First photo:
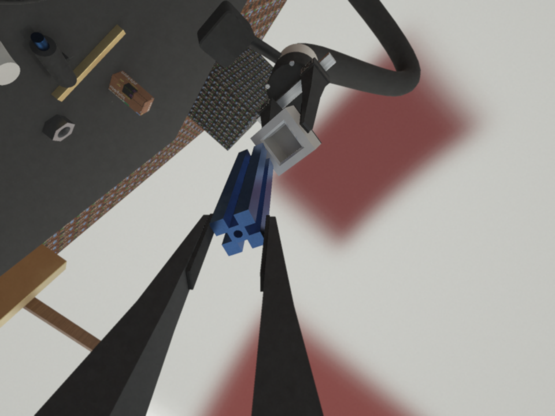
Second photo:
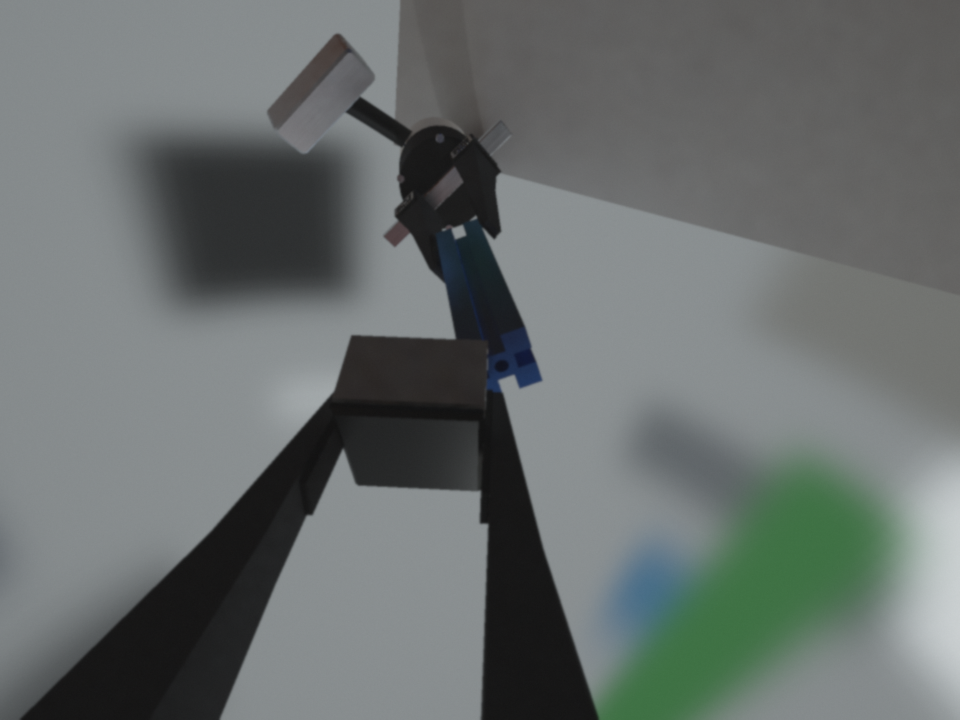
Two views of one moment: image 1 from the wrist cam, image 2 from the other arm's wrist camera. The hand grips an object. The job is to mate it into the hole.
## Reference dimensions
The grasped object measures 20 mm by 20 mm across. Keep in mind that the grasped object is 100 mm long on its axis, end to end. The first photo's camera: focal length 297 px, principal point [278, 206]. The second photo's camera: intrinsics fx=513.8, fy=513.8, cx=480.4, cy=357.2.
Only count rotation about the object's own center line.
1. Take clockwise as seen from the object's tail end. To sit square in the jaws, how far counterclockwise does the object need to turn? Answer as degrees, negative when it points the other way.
-24

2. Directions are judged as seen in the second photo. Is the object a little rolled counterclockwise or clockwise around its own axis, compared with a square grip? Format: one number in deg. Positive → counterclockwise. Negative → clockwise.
-24

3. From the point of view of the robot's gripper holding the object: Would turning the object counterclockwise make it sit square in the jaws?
no

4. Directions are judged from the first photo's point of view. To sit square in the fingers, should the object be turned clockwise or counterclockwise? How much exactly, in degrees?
clockwise, 24 degrees
